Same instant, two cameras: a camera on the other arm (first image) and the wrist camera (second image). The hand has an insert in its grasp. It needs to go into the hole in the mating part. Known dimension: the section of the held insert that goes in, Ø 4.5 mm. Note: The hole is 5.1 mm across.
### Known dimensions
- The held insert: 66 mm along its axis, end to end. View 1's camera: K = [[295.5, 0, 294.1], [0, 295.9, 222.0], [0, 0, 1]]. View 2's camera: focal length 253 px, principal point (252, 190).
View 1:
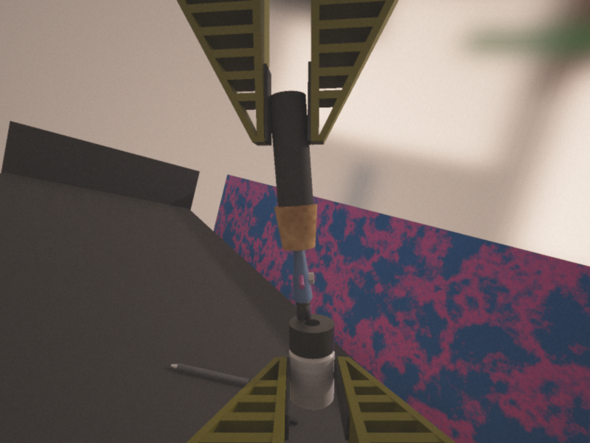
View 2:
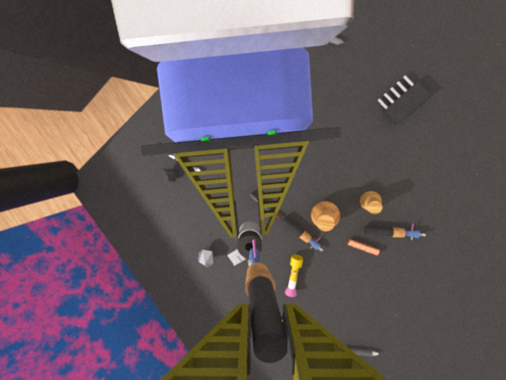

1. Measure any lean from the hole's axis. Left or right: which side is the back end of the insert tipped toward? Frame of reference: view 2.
Right
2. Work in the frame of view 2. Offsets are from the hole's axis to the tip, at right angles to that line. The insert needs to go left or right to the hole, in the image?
Left
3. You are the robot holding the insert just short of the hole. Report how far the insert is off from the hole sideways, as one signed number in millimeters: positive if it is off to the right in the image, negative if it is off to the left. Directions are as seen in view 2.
+2.4 mm
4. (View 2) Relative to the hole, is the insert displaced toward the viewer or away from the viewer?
Away from the viewer
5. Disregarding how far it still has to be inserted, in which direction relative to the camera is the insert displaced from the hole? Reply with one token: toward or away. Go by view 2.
away
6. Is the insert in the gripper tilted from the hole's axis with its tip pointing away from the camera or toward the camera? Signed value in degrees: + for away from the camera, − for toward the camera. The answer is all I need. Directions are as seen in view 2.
1
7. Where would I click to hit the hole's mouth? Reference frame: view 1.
(311, 322)
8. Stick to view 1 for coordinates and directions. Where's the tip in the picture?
(304, 317)
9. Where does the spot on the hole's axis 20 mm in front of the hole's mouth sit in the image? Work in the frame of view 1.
(312, 256)
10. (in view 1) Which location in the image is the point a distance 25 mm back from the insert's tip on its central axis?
(298, 237)
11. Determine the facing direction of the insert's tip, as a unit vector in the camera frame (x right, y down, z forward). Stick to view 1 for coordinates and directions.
[0.08, 0.99, 0.10]
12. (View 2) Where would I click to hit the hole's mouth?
(249, 247)
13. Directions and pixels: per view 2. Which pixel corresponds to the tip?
(254, 251)
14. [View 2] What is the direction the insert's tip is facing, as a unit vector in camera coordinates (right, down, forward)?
[-0.07, -0.21, 0.98]
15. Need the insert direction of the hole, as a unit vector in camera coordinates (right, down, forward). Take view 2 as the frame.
[0.00, -0.23, 0.97]
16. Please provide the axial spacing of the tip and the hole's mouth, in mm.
0.5 mm
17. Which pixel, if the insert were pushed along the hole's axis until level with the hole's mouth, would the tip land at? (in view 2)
(254, 250)
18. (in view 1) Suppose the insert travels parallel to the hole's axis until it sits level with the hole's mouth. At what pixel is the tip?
(304, 319)
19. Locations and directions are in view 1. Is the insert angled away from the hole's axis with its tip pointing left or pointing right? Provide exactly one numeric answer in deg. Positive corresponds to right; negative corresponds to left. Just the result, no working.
4
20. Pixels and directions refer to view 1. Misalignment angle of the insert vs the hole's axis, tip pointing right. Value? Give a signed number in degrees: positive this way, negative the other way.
4
